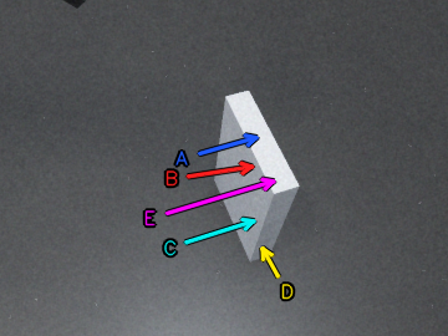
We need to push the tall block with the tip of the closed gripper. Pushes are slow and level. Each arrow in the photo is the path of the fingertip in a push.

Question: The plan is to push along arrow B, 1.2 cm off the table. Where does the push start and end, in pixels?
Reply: From (188, 176) to (251, 166)

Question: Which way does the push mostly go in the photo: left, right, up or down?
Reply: right

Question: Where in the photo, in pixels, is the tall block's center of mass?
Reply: (249, 182)

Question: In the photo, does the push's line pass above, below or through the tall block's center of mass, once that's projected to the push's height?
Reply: Above it

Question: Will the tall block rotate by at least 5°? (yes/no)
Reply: yes
